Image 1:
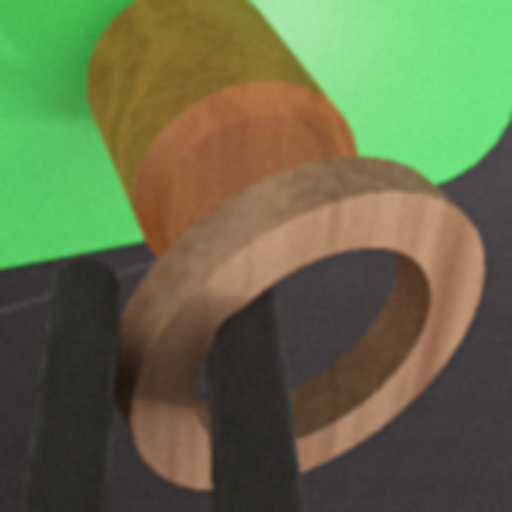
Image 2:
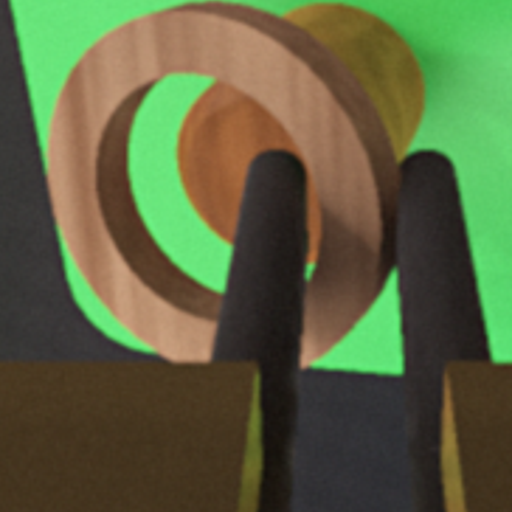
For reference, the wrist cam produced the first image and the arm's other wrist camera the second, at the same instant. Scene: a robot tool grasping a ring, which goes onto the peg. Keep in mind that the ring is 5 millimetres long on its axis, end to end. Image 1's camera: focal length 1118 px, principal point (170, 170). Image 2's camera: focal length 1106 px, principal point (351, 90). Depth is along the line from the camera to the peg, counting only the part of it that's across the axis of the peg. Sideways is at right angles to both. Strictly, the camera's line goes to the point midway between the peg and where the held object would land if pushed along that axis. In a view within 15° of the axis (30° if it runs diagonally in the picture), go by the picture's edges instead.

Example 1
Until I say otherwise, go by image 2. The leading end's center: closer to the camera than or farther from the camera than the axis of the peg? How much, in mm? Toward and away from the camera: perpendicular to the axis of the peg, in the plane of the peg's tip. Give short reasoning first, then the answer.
Image 2: leading end at (233, 182), peg at (269, 180)
Image 1: leading end at (285, 311), peg at (255, 197)
Let g be the gap along the axis, d the offset away from image 2's camera, and s the offset to the right in image 2
s ≈ -2.5 mm
In image 2 it looks 1.9 mm out along the axis: 0.55 g + 0.84 d + 0.02 s = 1.9
In image 1 it looks 9.4 mm out along the axis: 0.63 g - 0.34 d - 0.7 s = 9.4
Solving: g = 9.9 mm, d = -4.2 mm
Final answer: closer, 4.2 mm

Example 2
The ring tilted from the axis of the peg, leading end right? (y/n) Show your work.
Leading end at (233, 182)
10 mm back along its center line: (167, 224)
If it were straight, that would be at (188, 239)
The difference has a component of 25.6 px left
At about 12.8 px/mm, that's 25.6 / 12.8 = 2.0 mm
Its back end leans asin(2.0 / 10) = 12° that way, so its leading end points right
Final answer: yes
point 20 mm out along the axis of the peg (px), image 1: (342, 345)
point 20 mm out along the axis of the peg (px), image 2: (188, 291)
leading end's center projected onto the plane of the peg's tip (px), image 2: (270, 135)
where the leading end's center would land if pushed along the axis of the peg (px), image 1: (248, 242)

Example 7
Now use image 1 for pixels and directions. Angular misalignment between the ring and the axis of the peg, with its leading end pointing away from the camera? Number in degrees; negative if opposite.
-10

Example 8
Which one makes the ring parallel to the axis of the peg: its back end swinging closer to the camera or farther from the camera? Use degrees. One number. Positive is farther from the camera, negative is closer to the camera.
-10

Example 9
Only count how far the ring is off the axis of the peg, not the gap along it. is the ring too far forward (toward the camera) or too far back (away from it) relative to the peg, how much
too far back, 4.1 mm

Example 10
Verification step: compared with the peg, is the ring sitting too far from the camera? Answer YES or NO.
YES
